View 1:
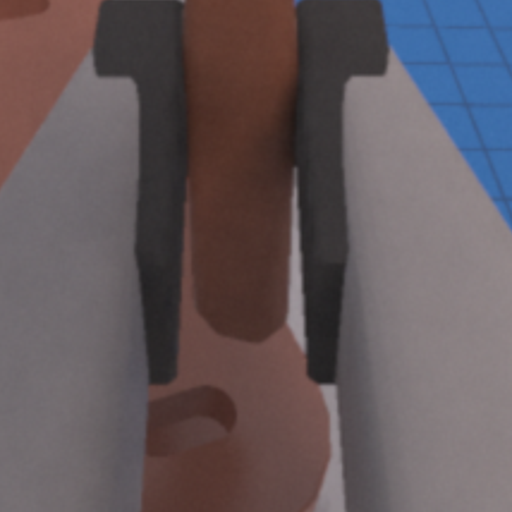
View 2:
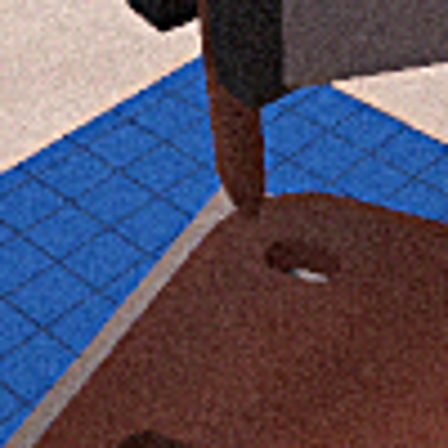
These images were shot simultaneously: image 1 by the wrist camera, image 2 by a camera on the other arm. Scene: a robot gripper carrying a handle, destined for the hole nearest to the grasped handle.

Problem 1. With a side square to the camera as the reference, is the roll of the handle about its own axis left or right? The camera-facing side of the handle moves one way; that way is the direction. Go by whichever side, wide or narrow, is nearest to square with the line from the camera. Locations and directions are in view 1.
left
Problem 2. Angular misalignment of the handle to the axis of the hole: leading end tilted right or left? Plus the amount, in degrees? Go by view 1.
right, 6 degrees
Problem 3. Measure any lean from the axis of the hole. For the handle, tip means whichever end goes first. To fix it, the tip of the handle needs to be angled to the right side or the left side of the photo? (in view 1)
It needs to be angled to the left side.
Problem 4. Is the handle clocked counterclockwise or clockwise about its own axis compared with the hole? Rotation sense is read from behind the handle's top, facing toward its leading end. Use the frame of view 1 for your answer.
clockwise
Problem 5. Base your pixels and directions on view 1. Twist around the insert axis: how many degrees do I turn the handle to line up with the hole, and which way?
38°, counterclockwise
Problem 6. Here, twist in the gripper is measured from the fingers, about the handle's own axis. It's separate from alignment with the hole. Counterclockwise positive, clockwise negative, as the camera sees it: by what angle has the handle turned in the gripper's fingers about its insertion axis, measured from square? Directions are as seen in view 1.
-15°
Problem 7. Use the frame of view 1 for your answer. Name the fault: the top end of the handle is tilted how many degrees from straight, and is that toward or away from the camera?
4 degrees toward the camera
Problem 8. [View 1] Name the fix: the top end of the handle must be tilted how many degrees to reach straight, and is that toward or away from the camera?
4 degrees away from the camera
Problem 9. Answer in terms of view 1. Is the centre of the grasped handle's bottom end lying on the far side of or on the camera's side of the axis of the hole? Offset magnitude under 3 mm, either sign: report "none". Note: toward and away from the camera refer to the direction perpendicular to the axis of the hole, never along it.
far side
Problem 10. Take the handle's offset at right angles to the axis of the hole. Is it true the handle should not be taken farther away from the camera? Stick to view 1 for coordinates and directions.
Yes
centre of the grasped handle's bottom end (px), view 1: x=241, y=328
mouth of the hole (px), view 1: x=183, y=420
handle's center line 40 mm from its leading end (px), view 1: x=239, y=55
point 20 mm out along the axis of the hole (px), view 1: x=199, y=302
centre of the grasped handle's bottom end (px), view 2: x=243, y=203
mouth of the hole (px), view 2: x=302, y=259
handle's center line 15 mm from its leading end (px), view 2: x=235, y=117
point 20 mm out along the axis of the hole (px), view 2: x=281, y=149
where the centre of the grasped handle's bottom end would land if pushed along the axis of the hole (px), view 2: x=256, y=257
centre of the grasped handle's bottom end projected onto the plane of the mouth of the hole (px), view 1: x=230, y=386
